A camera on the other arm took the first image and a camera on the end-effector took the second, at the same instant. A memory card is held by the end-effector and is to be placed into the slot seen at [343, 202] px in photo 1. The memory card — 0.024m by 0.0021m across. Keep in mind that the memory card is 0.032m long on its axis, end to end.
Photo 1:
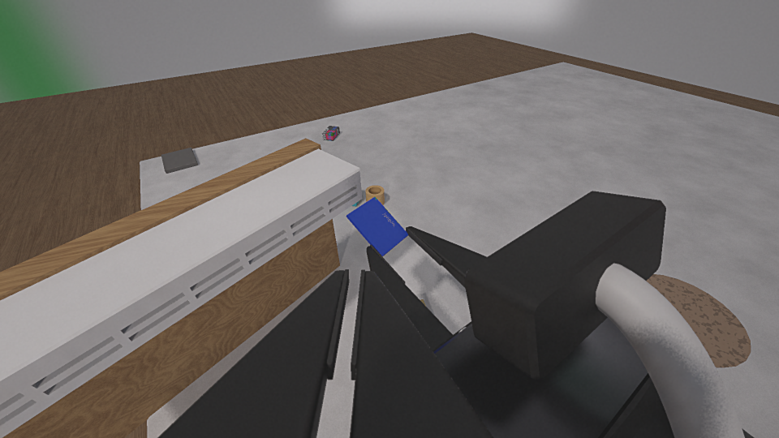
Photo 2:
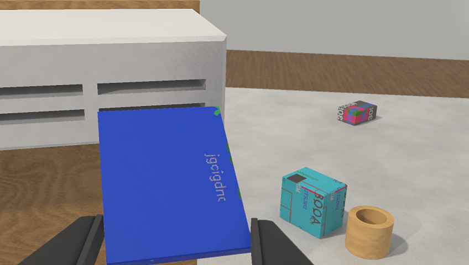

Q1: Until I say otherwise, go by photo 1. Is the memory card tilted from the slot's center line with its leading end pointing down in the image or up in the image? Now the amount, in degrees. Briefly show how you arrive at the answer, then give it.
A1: Leading end at (360, 206)
30 mm back along its center line: (393, 243)
If it were straight, that would be at (399, 227)
The difference has a component of 17.5 px down in the image
At about 1.74 px/mm, that's 17.5 / 1.74 = 10.1 mm
Its rear end leans asin(10.1 / 30) = 20° that way, so its leading end points up in the image
Final answer: Up, 20 degrees

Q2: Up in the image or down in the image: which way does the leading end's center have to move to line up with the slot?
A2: Down

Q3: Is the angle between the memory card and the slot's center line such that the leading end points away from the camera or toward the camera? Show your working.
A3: If it were straight, the memory card would be seen about 55° from end-on
It's seen about 78° from end-on
Its rear end leans 78 - 55 = 23° away from the camera, so its leading end points toward the camera
Final answer: Toward

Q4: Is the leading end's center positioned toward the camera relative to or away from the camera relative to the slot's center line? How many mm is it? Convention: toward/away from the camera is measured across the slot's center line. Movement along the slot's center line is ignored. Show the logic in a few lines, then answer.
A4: Photo 1: leading end at (360, 206), slot at (343, 202)
Photo 2: leading end at (159, 111), slot at (153, 110)
Let g be the gap along the axis, d the offset away from photo 1's camera, and s the offset downward in photo 1
s ≈ -3.0 mm
In photo 1 it looks 9.9 mm out along the axis: 0.78 g + 0.62 d + 0.01 s = 9.9
In photo 2 it looks 0.5 mm out along the axis: 0.35 g + 0.87 d + 0.34 s = 0.5
Solving: g = 16.7 mm, d = -5.0 mm
Final answer: Toward, 5.0 mm

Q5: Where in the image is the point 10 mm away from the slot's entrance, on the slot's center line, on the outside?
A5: (355, 208)

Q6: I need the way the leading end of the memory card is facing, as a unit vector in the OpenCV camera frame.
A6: [-0.66, -0.74, 0.12]

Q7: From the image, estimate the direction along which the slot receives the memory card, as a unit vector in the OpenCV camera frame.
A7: [-0.76, -0.41, 0.50]

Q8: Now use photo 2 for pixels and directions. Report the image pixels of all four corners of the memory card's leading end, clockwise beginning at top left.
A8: (97, 110), (218, 105), (217, 112), (97, 118)

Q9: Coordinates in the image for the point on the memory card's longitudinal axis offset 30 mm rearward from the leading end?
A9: (180, 247)

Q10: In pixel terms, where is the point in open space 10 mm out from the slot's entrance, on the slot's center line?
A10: (159, 126)

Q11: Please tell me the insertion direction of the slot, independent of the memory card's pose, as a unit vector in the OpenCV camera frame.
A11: [-0.27, -0.36, 0.89]

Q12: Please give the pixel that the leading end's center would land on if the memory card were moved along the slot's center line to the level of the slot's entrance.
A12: (149, 88)

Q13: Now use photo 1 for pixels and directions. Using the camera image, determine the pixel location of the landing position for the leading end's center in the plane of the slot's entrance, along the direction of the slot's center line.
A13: (342, 195)
